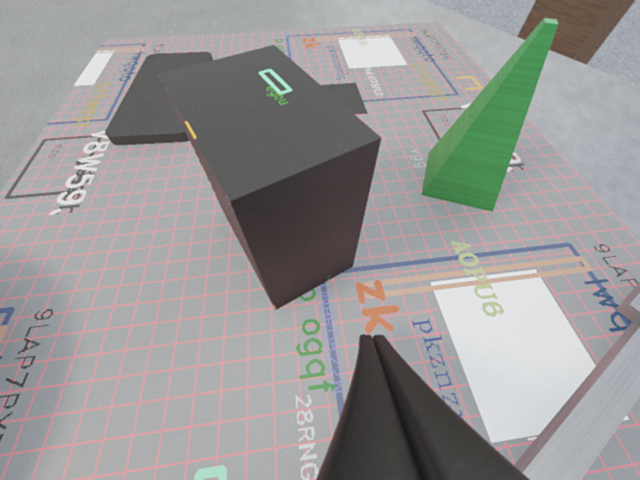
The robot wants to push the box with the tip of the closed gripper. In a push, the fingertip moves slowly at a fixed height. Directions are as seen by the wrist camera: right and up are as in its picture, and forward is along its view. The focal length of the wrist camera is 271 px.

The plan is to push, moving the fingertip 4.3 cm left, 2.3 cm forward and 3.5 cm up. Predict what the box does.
It slides, and turns clockwise by about 10° (seen from above).

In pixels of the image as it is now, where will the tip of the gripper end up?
[286, 269]
